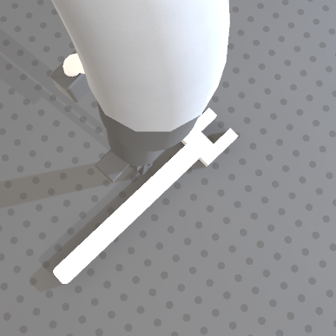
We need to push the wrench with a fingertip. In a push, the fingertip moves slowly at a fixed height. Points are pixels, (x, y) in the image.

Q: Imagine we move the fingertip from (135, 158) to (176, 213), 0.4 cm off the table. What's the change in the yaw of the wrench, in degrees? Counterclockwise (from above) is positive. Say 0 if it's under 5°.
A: -21
